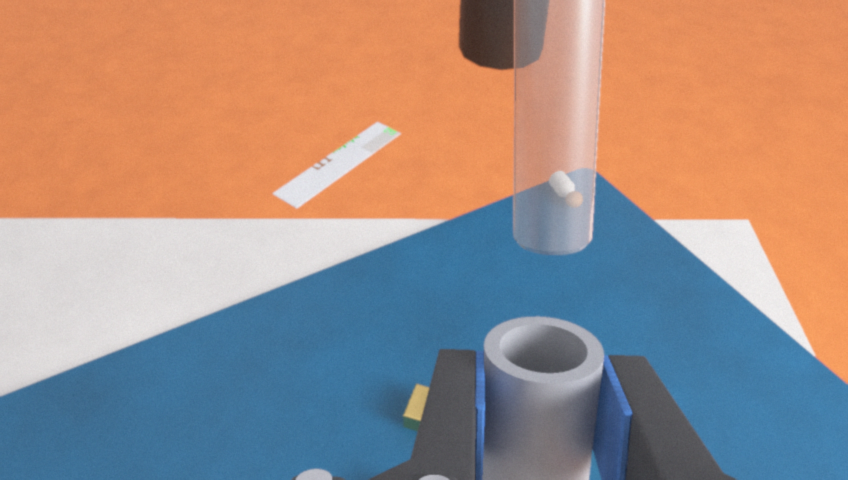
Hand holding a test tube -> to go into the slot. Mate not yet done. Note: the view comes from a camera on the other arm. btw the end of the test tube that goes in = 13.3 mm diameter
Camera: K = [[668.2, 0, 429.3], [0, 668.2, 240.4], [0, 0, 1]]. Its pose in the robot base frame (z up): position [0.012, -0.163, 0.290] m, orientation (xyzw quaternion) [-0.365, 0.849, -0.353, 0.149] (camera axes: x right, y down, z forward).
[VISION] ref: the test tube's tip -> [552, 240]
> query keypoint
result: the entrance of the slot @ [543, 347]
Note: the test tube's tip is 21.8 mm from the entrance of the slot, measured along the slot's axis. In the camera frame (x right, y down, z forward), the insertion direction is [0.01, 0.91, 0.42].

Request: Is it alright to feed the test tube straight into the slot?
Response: No. Swing the test tube's back end 2.5 deg right, pivoting on its leading end. Then push it straight in.

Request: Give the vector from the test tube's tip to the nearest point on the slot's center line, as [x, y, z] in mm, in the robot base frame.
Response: [-0.1, 0.3, 0.1]

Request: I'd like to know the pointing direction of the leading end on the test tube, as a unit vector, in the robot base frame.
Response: [-0.30, 0.21, -0.93]

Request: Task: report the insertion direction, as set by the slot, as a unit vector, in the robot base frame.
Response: [-0.26, 0.23, -0.94]
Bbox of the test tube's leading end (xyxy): [517, 227, 587, 255]
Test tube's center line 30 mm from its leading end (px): [557, 63]
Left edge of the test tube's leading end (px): [517, 239]
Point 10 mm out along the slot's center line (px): [546, 300]
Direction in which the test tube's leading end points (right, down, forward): [0.05, 0.91, 0.41]
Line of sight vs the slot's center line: 56.7 deg
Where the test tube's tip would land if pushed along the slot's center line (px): [543, 346]
